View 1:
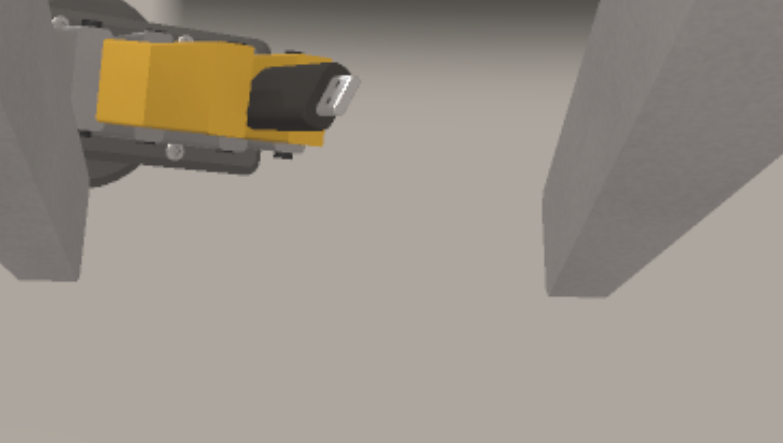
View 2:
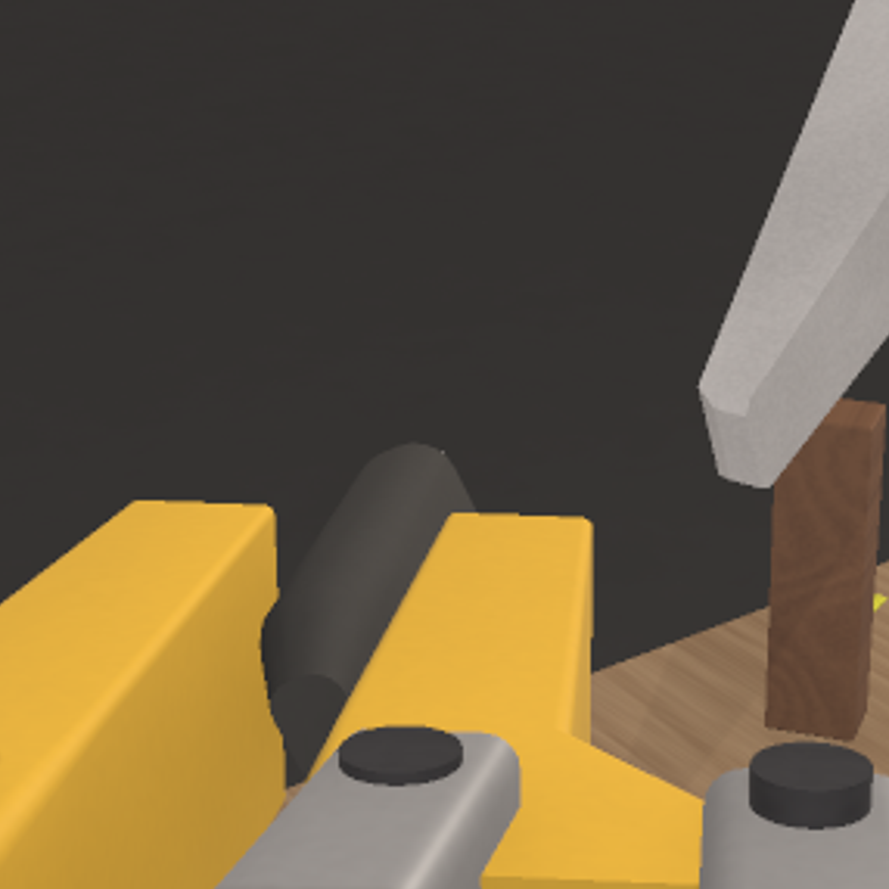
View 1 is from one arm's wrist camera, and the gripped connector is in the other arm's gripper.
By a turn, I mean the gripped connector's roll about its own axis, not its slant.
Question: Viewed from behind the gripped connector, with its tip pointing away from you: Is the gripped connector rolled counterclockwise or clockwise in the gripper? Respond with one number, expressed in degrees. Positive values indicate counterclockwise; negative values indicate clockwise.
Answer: 26

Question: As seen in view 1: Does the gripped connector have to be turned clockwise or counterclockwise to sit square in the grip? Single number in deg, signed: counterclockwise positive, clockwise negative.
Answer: 26

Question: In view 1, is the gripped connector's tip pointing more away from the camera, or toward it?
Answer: Toward

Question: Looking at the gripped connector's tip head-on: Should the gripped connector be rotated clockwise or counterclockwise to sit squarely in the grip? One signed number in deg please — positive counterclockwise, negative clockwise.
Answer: 26
